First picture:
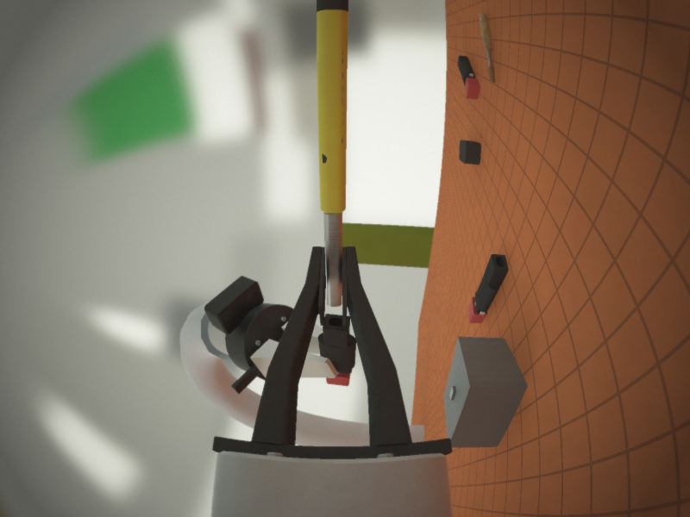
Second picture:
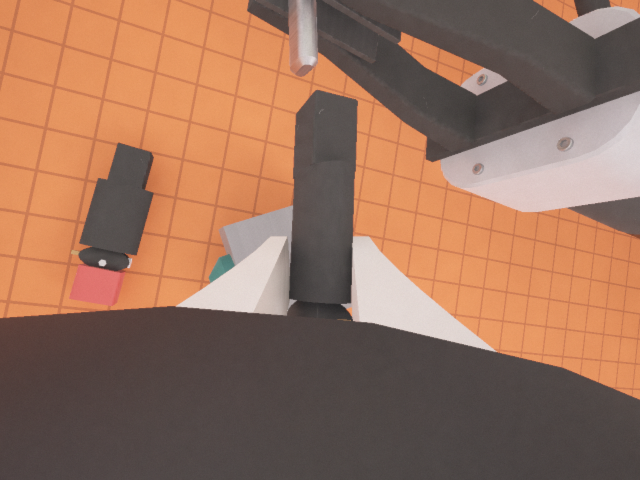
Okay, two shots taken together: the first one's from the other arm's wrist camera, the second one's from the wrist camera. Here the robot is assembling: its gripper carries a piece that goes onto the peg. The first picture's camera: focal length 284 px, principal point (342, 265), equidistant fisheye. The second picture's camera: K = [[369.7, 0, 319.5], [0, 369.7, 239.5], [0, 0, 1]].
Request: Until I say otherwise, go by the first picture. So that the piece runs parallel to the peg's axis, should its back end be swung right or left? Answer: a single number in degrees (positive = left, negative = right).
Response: 1
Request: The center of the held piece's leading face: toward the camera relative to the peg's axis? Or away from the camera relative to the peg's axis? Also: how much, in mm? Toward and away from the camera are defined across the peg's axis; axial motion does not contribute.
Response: 7.0 mm toward
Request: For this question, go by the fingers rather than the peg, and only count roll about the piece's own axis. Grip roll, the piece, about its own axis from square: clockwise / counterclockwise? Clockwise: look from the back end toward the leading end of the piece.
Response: clockwise
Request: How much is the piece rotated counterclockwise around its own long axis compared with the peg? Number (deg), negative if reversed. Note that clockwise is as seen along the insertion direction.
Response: 8
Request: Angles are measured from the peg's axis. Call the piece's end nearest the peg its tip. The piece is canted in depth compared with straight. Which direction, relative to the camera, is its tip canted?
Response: Toward the camera
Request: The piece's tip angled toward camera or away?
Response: toward
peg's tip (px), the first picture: (334, 304)
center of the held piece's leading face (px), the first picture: (336, 321)
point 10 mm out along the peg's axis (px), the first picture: (334, 316)
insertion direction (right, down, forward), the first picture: [0.01, -0.80, -0.60]
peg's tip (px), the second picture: (303, 70)
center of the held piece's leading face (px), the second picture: (325, 107)
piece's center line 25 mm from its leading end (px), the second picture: (322, 198)
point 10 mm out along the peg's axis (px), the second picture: (304, 108)
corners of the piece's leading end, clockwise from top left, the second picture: (315, 88), (359, 99), (333, 122), (294, 113)
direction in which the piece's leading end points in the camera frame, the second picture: [0.04, -0.99, 0.11]
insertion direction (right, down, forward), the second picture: [-0.03, -1.00, 0.08]
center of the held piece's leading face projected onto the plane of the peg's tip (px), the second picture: (324, 79)
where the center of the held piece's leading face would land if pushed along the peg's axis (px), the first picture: (336, 313)
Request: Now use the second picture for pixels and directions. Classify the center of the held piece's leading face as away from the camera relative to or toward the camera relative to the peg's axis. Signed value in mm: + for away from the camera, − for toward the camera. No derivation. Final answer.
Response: 4.7
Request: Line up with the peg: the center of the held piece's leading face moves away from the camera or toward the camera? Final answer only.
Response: toward
